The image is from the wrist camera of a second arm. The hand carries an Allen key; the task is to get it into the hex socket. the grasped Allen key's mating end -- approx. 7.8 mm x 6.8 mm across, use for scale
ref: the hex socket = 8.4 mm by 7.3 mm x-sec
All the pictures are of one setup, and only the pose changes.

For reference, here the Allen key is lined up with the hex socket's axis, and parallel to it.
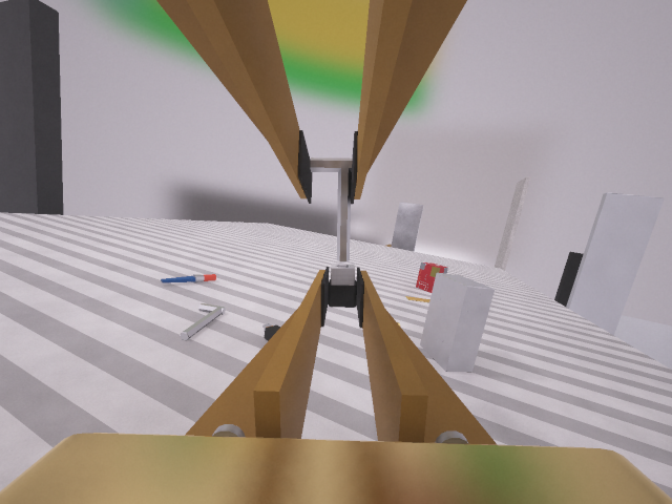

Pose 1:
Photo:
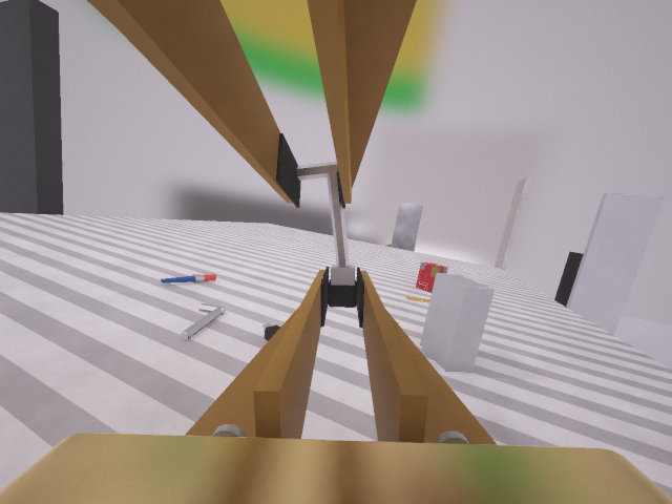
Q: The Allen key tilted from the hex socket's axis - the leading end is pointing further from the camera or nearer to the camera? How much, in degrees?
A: 4° further
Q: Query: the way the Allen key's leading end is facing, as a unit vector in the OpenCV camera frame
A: [0.10, 0.96, 0.24]

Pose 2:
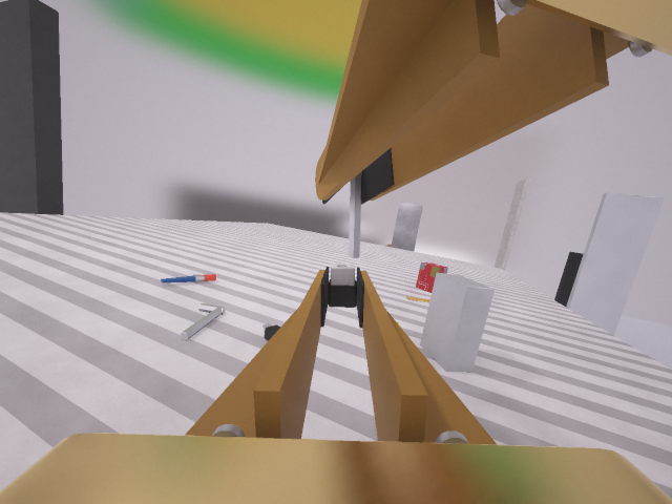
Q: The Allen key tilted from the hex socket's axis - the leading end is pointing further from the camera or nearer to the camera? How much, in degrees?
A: 0°
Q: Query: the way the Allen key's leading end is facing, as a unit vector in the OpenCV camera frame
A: [-0.01, 0.98, 0.18]

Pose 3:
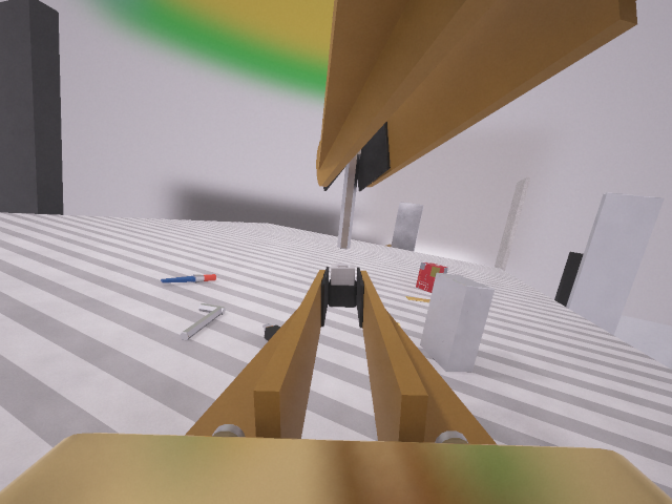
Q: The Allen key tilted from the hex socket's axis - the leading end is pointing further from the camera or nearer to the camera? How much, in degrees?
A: 0°
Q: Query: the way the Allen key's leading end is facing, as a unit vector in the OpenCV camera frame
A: [-0.10, 0.98, 0.19]

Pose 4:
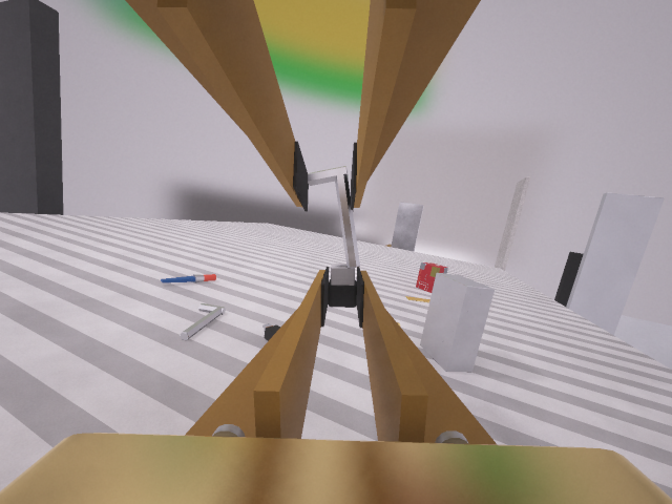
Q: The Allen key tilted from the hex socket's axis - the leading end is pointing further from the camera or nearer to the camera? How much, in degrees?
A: 12° nearer
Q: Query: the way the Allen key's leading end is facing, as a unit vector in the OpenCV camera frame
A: [0.14, 0.99, -0.02]

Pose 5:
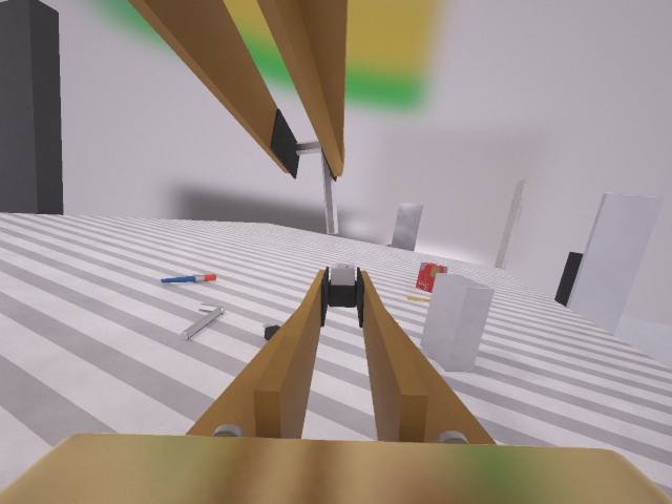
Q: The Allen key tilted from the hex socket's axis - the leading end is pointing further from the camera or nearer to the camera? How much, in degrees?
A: 0°
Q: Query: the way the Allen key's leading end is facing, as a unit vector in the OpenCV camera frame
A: [0.07, 0.98, 0.19]

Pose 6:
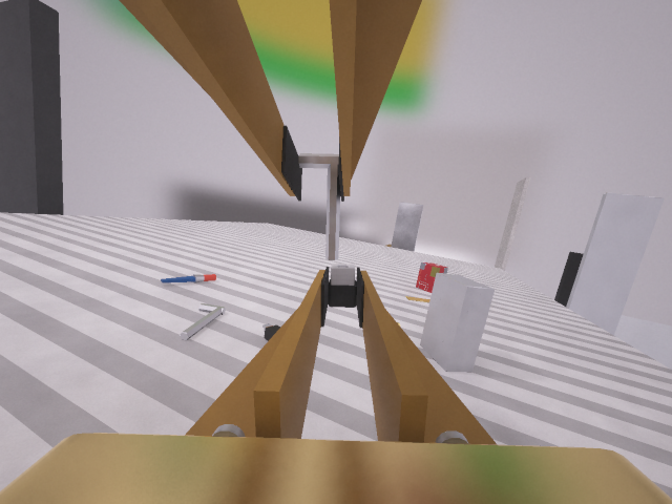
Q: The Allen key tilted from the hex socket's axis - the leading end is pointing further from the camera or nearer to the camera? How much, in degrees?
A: 0°
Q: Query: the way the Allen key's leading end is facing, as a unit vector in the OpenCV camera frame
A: [-0.03, 0.98, 0.19]

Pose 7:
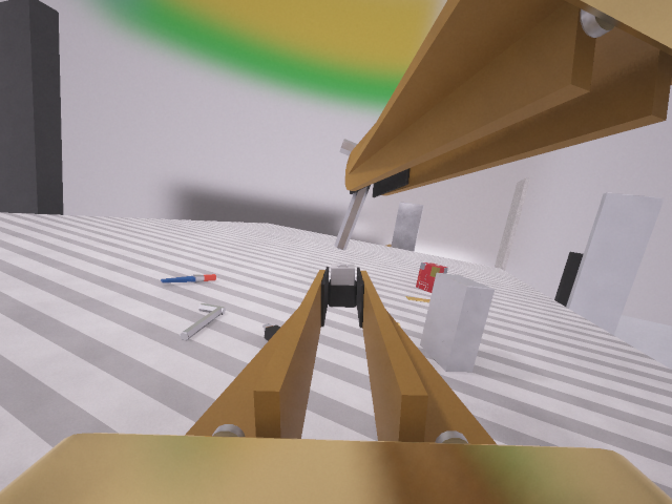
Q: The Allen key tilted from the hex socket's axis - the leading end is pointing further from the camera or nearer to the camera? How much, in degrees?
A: 0°
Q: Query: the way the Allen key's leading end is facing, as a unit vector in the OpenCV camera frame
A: [-0.35, 0.92, 0.18]
